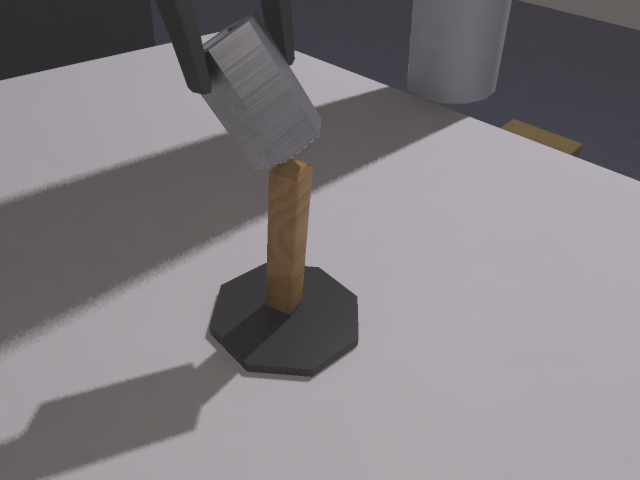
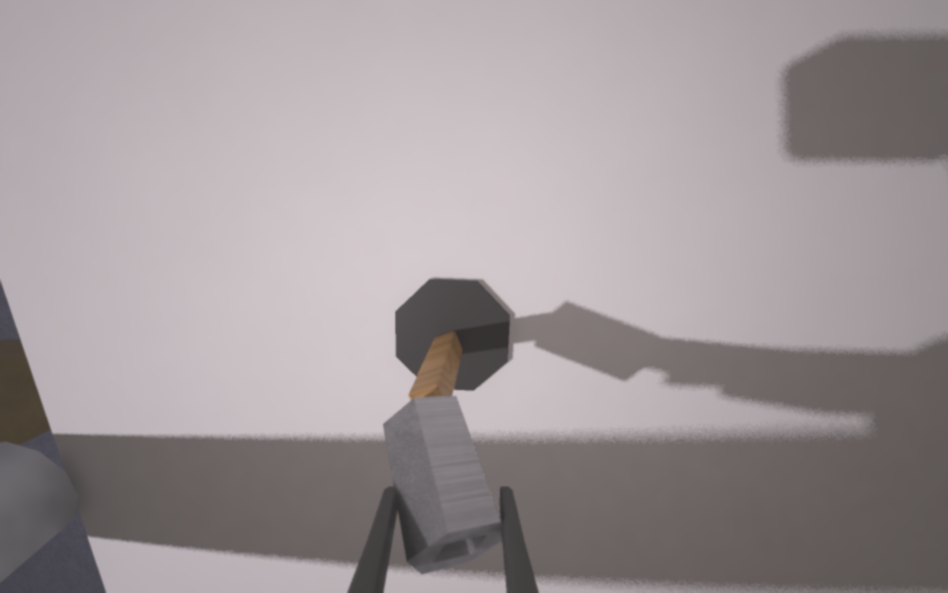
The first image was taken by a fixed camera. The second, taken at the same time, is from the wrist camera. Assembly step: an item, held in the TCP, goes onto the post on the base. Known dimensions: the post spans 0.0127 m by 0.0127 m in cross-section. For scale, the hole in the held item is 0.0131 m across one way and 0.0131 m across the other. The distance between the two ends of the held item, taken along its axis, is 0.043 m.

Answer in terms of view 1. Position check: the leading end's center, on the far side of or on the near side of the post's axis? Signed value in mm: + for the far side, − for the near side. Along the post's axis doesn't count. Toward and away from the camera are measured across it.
0.7
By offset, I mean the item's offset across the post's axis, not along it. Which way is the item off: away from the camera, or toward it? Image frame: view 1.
away
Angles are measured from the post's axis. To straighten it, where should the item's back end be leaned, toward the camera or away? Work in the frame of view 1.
It should be leaned toward the camera.
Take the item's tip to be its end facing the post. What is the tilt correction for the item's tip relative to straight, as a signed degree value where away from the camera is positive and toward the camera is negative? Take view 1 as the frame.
+5.8°
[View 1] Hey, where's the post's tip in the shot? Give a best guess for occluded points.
[291, 165]
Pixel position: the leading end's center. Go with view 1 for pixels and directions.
[288, 144]
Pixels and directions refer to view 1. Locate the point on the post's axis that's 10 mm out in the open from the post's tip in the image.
[292, 141]
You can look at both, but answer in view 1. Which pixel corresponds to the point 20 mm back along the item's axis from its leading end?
[258, 98]
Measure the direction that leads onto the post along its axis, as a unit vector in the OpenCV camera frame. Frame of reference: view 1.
[-0.08, 0.79, 0.61]
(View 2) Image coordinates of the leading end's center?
[425, 420]
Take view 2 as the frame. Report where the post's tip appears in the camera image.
[427, 405]
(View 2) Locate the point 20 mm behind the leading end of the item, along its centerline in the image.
[439, 471]
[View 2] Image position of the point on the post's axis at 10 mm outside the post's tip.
[423, 419]
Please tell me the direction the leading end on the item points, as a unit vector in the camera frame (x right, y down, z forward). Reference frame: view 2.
[-0.30, -0.63, 0.72]
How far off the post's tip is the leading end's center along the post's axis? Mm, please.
8.2 mm
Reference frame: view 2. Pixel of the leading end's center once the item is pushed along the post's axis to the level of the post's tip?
[428, 409]
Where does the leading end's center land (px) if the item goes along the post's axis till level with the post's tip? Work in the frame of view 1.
[287, 164]
